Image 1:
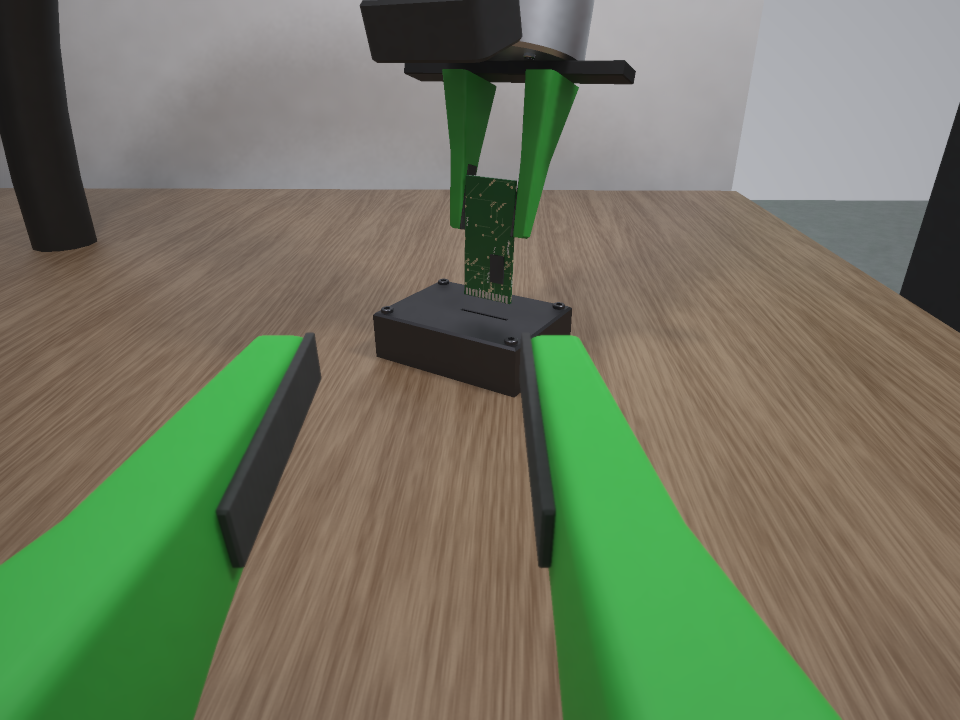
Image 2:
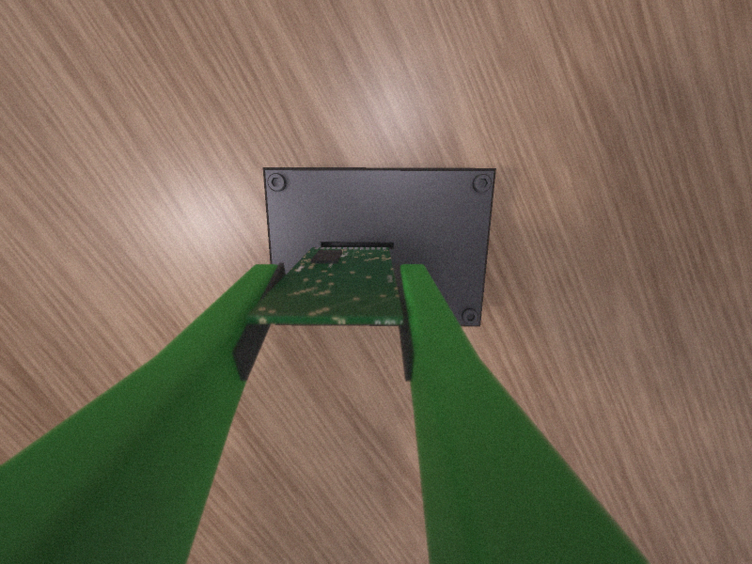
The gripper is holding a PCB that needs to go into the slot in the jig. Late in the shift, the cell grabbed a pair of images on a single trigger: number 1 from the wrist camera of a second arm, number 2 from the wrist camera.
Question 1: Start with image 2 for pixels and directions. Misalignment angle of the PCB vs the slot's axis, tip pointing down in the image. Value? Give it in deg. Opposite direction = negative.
-2
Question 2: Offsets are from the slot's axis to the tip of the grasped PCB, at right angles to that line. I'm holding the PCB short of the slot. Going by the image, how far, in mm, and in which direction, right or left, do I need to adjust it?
2.0 mm, right
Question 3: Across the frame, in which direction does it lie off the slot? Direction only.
left
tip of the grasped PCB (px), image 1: (487, 298)
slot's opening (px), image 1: (484, 314)
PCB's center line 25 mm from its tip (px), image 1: (488, 251)
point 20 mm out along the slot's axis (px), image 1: (483, 278)
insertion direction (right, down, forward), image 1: [0.01, 0.90, 0.45]
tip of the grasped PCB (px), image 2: (350, 249)
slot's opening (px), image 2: (357, 245)
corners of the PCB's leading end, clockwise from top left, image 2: (312, 246), (388, 247), (388, 251), (312, 251)
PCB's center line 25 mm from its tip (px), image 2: (343, 267)
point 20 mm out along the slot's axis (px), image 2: (354, 254)
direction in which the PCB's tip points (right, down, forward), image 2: [0.01, -0.29, 0.96]
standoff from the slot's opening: 9.0 mm
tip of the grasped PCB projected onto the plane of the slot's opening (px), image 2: (351, 245)
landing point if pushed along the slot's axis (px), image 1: (487, 315)
